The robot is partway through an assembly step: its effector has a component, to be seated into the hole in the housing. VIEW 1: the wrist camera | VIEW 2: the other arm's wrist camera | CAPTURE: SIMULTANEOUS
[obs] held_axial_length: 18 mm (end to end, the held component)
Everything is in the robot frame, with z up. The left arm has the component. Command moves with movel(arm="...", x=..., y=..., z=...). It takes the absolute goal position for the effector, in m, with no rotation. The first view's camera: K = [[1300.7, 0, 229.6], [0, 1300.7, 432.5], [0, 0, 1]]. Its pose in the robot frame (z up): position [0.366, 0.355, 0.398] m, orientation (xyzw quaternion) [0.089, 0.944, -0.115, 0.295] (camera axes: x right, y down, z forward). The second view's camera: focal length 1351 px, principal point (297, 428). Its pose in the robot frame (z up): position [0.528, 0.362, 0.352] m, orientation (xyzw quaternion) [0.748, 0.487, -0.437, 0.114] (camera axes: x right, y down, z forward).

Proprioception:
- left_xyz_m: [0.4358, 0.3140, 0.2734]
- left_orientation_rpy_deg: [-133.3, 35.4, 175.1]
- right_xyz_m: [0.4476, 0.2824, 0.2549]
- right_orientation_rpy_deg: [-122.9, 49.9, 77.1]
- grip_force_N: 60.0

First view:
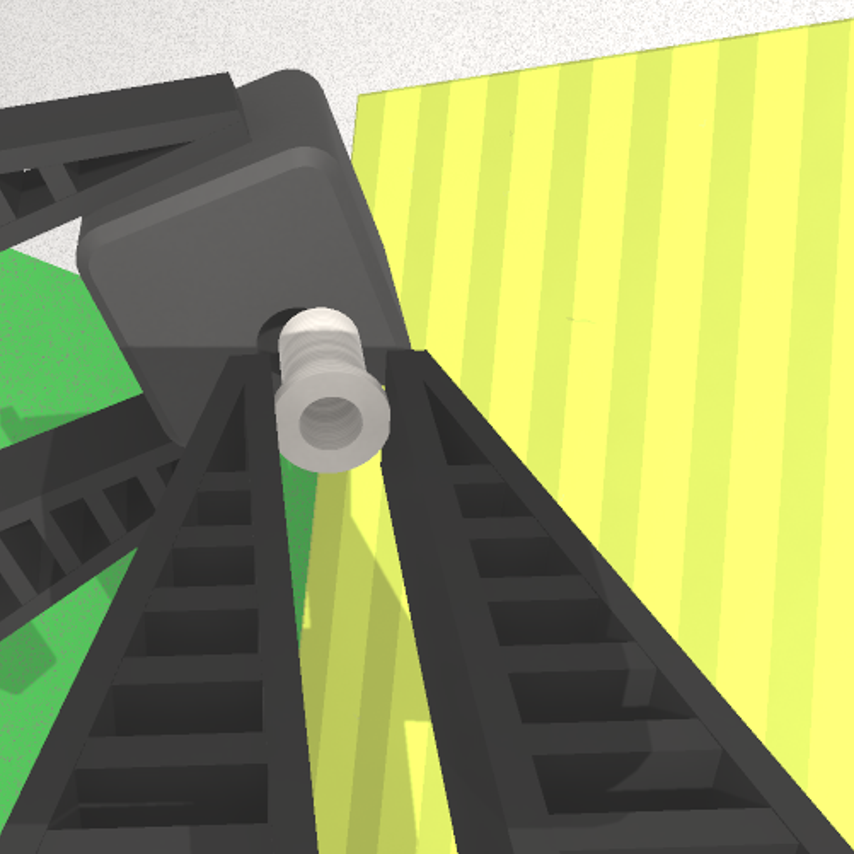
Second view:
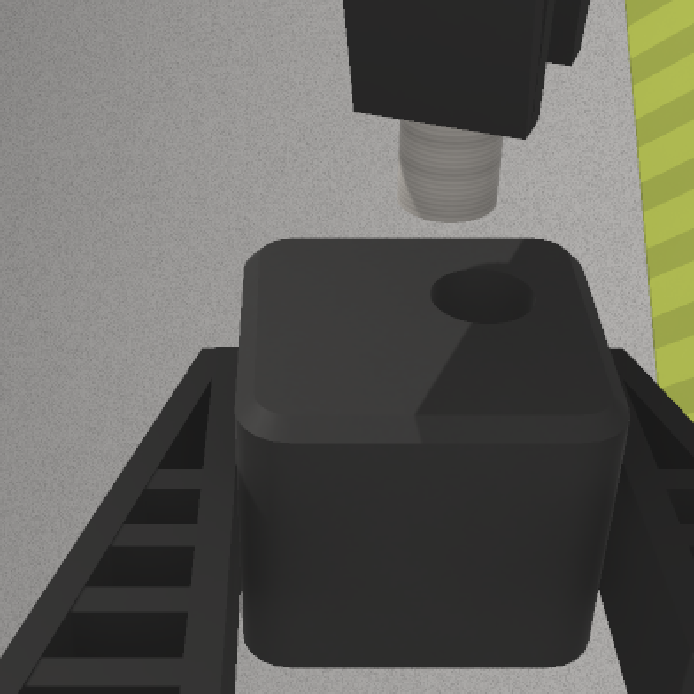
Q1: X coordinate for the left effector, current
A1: 0.4358 m

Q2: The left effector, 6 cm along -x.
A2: movel(arm="left", x=0.3758, y=0.3140, z=0.2734)
